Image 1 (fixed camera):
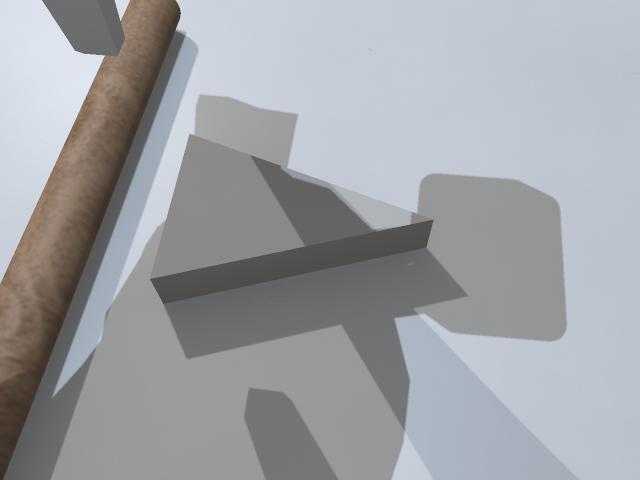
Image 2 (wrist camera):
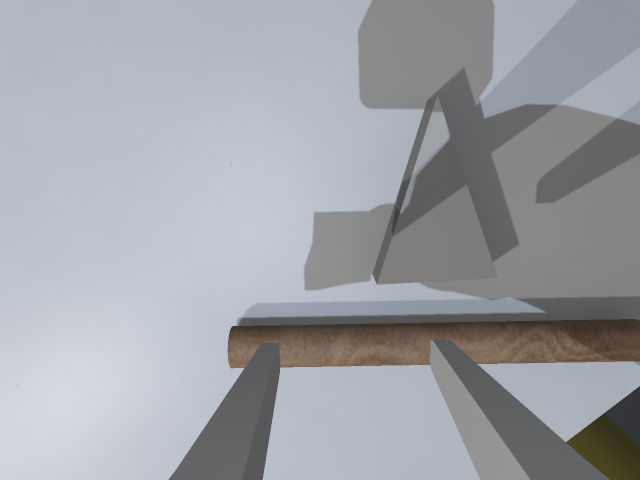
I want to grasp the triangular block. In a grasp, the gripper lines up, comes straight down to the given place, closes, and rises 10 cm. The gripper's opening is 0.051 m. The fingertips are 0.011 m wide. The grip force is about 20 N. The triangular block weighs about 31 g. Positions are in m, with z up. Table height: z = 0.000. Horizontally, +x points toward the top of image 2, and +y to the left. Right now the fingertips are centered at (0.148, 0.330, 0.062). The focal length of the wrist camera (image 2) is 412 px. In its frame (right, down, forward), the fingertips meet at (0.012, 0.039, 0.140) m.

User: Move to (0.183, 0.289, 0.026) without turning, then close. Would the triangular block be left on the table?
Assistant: Yes

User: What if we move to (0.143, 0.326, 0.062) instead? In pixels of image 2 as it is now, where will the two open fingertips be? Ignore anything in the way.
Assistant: (291, 368) and (440, 365)

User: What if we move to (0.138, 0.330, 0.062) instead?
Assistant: (280, 381) and (428, 378)

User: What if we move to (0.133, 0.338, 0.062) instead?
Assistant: (259, 395) and (406, 392)
